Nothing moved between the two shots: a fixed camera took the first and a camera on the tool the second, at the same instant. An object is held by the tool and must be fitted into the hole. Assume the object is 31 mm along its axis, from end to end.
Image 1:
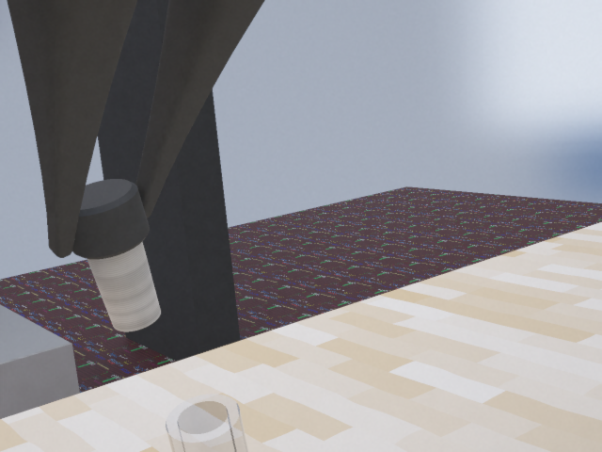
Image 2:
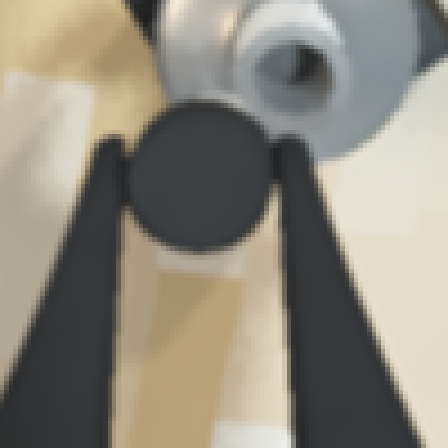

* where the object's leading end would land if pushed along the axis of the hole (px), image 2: (221, 82)

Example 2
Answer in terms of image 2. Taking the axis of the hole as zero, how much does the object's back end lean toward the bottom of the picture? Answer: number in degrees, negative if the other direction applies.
-1

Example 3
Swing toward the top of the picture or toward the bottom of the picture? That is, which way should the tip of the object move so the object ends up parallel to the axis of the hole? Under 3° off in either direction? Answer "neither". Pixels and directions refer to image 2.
neither
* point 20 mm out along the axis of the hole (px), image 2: (297, 105)
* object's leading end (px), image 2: (215, 132)
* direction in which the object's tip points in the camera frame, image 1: [0.18, 0.88, 0.44]
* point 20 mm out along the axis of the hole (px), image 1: (187, 350)
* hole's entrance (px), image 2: (292, 80)

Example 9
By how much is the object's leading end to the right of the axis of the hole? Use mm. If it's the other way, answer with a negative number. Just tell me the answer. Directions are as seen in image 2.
-11

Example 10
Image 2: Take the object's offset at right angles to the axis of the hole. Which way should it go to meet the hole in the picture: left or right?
Right
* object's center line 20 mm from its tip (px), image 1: (111, 238)
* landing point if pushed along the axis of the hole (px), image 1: (169, 443)
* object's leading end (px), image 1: (136, 317)
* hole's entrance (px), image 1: (202, 417)
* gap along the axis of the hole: 36 mm

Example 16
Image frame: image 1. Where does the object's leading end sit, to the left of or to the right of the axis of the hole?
left

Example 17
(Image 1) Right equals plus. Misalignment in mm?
-9 mm
